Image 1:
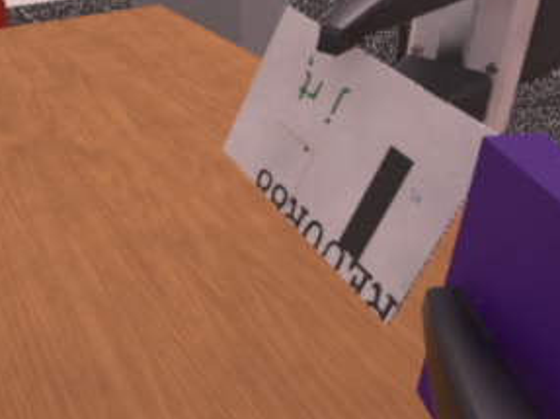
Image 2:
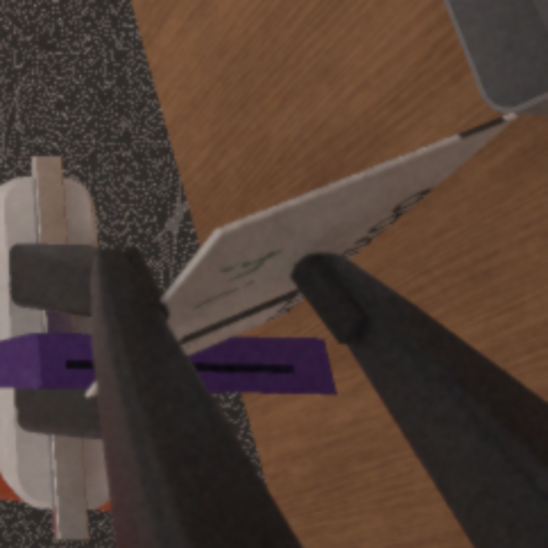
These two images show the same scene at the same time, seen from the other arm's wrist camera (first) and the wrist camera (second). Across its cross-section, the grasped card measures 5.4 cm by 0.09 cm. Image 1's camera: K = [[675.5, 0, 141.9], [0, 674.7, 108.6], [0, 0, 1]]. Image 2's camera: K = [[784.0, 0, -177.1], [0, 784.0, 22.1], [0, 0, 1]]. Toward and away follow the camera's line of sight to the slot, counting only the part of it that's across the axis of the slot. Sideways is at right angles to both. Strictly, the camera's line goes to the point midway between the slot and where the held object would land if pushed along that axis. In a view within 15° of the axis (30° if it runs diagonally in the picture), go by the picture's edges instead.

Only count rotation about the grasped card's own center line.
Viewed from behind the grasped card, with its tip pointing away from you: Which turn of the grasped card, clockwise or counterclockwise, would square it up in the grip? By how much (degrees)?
Clockwise, 20.4 degrees
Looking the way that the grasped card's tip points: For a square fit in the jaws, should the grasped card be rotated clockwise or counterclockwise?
Clockwise
